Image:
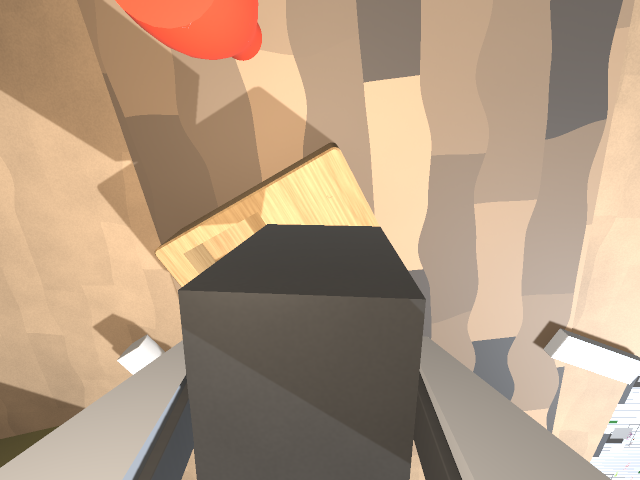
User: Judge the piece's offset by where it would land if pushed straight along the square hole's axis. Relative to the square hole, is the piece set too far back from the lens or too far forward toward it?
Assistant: Too far forward toward the lens, 18.8 mm.
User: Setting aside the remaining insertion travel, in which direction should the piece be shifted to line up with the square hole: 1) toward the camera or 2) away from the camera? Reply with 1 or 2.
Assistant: 2
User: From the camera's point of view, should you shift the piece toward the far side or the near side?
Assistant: The far side
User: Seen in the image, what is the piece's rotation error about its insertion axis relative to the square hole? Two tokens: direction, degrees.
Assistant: clockwise 29
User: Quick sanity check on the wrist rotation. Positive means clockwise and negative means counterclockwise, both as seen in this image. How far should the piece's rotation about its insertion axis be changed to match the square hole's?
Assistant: -29°
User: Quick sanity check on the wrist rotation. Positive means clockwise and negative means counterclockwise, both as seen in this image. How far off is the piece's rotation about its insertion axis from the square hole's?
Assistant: 29°
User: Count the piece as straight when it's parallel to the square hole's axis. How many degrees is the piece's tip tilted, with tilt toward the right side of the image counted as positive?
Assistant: 6°
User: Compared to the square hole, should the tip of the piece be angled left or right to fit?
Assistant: Left.
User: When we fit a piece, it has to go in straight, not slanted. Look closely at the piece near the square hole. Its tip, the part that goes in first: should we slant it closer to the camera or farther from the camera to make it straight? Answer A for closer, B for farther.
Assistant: A
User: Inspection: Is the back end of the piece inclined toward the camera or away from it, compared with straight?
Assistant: The back end is inclined 7° toward the camera.
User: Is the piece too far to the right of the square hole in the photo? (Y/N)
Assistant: Y
